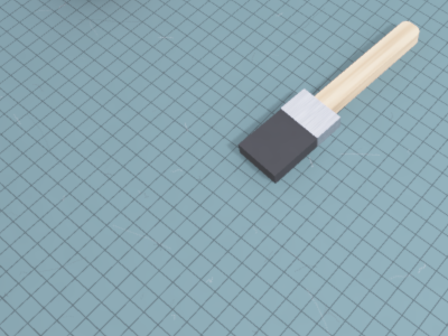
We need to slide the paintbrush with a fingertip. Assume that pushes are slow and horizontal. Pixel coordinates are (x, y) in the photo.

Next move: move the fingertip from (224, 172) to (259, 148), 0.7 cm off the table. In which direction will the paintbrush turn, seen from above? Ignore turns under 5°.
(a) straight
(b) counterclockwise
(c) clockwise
a
